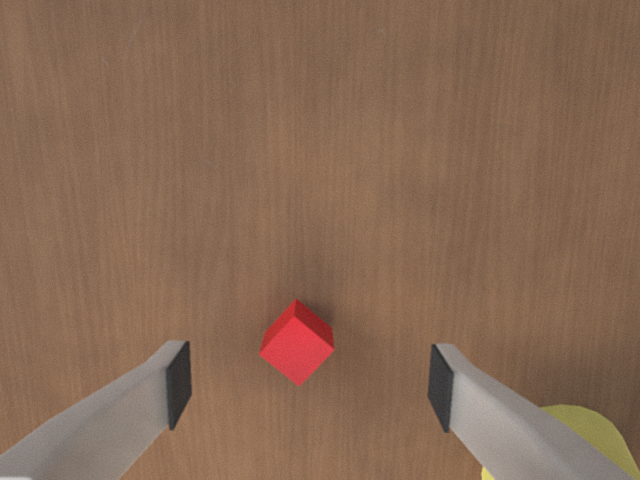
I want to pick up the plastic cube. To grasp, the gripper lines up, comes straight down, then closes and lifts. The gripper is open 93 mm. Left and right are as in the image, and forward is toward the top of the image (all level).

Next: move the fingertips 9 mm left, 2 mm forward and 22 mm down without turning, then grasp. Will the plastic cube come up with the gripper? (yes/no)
yes

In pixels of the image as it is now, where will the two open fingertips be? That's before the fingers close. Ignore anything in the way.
(183, 339) and (394, 342)

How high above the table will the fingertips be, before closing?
7 mm
